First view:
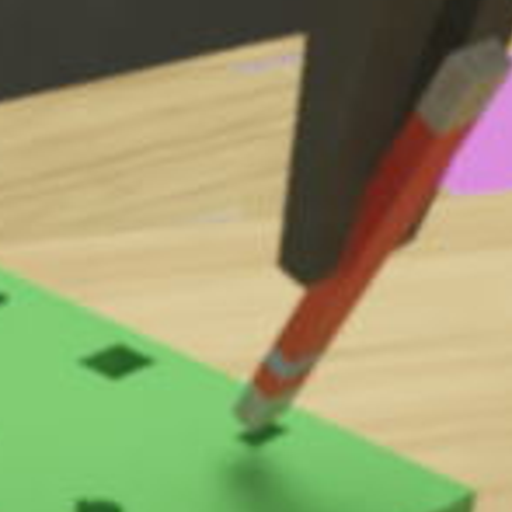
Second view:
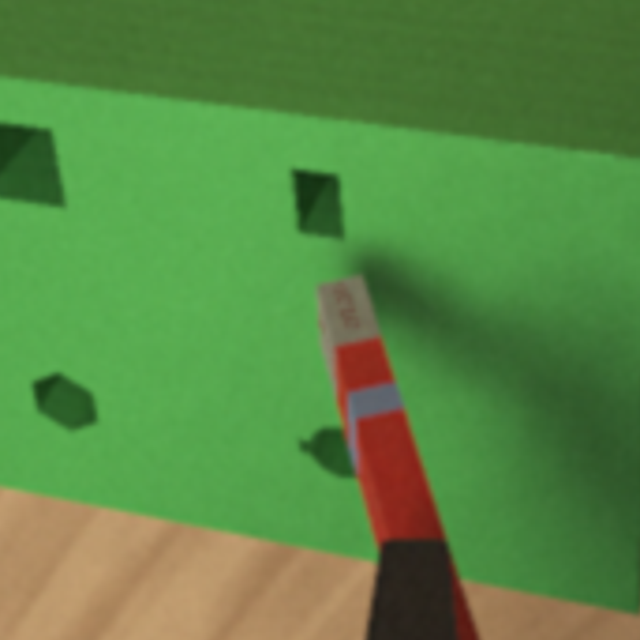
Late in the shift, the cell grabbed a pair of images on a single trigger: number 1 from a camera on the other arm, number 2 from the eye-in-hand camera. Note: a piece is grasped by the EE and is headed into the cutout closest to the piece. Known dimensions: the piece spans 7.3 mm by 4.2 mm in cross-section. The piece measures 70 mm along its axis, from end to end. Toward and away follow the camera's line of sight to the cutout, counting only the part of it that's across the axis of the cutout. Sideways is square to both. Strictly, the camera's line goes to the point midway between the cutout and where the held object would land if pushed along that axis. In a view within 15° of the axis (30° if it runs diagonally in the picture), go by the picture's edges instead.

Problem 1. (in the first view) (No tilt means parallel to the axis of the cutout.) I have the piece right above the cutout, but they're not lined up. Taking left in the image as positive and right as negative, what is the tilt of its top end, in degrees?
-20°

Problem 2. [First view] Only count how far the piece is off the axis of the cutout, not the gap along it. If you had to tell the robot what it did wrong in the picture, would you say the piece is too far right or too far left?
I'd say it's too far left.

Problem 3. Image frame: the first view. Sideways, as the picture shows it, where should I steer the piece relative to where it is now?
Further right

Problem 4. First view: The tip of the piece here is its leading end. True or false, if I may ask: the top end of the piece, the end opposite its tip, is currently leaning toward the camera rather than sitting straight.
True

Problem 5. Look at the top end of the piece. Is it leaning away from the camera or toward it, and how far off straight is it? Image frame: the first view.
Toward the camera, 24 degrees

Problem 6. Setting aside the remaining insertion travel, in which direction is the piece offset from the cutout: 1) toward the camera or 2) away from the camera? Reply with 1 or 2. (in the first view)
1

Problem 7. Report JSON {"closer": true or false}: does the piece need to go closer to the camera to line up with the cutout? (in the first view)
{"closer": false}

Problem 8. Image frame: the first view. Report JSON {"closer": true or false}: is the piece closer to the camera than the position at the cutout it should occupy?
{"closer": true}
